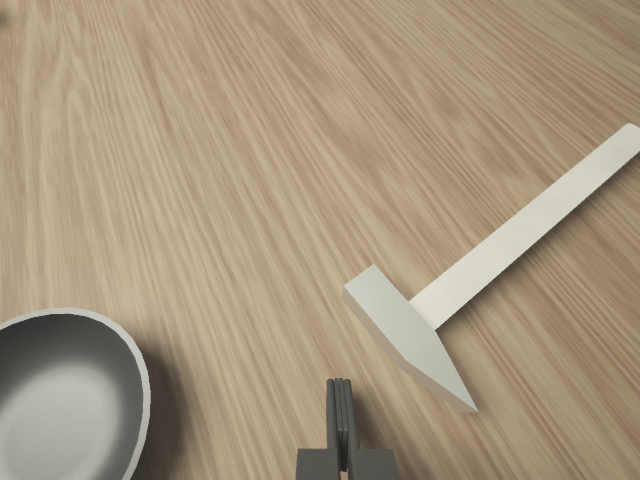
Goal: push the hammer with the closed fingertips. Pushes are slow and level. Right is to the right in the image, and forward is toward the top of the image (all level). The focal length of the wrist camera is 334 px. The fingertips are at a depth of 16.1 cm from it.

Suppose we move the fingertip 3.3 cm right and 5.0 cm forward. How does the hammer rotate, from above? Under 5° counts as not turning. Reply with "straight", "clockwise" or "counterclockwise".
clockwise

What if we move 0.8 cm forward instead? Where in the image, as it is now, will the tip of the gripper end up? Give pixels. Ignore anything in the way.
(337, 378)

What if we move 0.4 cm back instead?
(338, 406)
